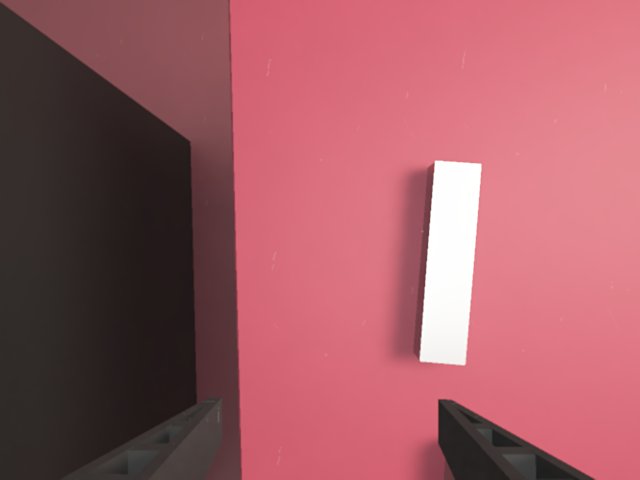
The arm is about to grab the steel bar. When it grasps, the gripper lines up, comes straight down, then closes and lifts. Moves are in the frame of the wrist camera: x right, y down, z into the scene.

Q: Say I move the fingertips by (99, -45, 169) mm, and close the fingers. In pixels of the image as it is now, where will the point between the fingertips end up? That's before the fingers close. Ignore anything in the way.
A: (447, 264)

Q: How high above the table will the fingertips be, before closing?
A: 13 mm

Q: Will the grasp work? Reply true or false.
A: true
